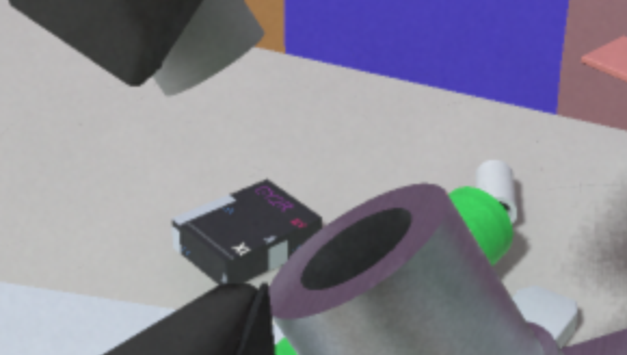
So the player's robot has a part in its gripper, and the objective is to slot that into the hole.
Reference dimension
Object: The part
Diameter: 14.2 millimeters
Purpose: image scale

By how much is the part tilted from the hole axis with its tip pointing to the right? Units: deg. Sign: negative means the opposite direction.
0
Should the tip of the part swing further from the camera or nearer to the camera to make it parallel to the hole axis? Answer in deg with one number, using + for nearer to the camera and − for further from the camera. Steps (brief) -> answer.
If it were straight, the part would be seen about 80° from end-on
It's seen about 81° from end-on
Its back end leans 81 - 80 = 1° further from the camera, so its tip points nearer to the camera
Answer: -1
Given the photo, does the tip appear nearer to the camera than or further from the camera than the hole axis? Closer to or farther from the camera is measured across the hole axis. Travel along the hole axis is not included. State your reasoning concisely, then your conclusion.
Tip at [214, 63], hole at [356, 247]
Gap along the axis ≈ 30.9 mm
Pushed straight in, it lands at [346, 261]
Its miss has a component of 5.8 px nearer to the camera
Scale that way ≈ 2.8 px/mm
Offset = 5.8 / 2.8 = 2.1 mm
Answer: Nearer
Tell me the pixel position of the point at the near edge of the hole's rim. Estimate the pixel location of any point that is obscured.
[369, 268]
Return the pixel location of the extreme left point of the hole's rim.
[301, 284]
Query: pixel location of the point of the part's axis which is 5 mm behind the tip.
[192, 28]
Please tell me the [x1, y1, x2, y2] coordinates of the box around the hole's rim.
[300, 208, 411, 290]
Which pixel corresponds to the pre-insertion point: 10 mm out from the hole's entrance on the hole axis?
[316, 187]
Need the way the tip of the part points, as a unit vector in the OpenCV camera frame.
[0.49, 0.82, 0.28]
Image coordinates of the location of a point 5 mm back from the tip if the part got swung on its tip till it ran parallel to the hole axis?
[192, 28]
